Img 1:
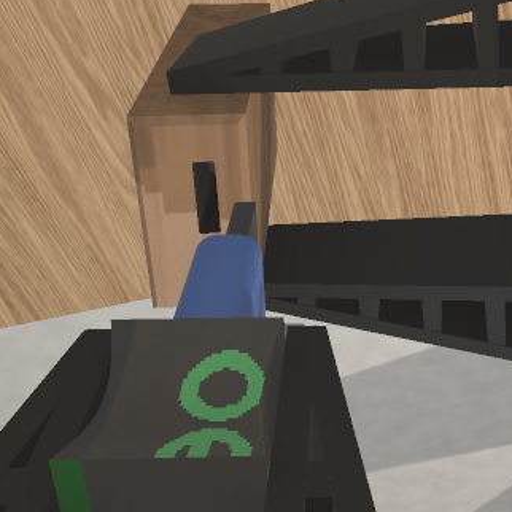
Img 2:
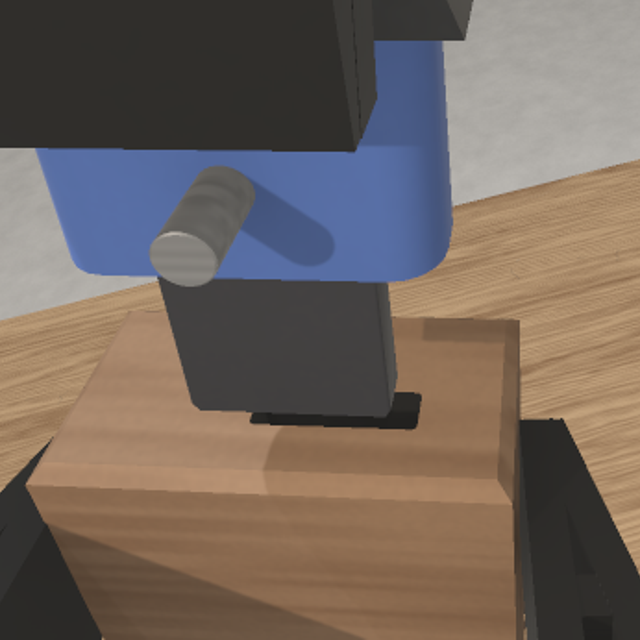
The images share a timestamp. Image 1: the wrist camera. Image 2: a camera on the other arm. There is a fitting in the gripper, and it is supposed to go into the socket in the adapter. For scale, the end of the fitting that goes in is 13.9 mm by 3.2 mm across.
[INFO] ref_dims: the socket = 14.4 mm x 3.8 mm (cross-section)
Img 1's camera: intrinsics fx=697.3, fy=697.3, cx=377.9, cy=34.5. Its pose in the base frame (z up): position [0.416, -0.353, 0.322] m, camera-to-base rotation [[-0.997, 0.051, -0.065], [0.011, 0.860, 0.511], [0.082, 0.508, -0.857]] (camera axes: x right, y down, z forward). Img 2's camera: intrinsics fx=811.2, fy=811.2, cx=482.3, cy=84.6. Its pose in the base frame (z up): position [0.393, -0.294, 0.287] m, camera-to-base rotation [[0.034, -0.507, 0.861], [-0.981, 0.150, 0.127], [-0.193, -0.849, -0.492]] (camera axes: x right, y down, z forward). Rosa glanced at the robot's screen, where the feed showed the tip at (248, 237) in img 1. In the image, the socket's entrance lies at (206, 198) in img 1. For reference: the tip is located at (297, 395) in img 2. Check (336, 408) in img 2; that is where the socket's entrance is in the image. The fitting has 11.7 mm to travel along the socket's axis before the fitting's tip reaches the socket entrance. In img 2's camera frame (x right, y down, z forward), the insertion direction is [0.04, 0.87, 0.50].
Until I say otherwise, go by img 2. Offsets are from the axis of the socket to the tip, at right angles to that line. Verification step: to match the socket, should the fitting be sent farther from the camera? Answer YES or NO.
YES
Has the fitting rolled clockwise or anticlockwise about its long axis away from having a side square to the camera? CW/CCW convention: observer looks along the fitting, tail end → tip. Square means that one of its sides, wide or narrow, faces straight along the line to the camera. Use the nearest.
Clockwise
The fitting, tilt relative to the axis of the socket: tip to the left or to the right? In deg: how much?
Left, 1°
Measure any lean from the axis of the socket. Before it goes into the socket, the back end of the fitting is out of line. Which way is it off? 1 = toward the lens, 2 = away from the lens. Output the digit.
2
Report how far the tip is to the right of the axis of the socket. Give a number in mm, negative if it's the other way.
-2.7
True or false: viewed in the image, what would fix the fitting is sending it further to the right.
True
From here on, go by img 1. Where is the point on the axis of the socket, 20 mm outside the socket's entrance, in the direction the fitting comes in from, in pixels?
(184, 279)
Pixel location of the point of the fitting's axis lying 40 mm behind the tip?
(191, 485)
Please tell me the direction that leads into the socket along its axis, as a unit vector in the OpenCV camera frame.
[-0.07, -0.37, 0.93]
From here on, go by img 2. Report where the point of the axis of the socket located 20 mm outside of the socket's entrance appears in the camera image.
(302, 227)
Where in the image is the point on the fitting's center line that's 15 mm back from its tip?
(264, 223)
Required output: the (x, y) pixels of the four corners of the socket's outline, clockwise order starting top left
(261, 387), (422, 392), (416, 429), (248, 424)
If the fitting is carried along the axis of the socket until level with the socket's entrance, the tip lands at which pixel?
(320, 498)
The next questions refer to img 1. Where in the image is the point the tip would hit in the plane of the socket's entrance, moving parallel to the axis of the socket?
(255, 193)
